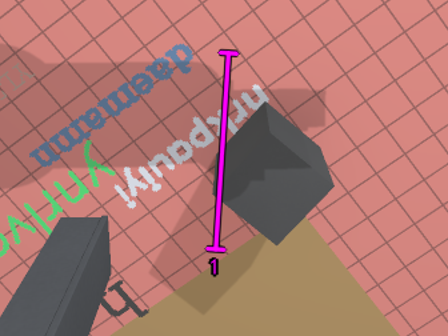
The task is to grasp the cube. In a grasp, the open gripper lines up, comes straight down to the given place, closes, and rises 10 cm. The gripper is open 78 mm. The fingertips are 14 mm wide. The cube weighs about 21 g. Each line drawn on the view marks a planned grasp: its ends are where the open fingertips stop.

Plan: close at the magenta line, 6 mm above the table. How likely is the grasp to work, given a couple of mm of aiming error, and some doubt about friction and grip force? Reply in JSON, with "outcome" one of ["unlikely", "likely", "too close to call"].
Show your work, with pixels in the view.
Open fingertips: (215, 249) and (228, 53)
Way in: clear.
The fingers overlap it by 23 mm from their tips.
They meet a corner or a slope.
That's too steep for friction to hold.
Answer: {"outcome": "unlikely"}
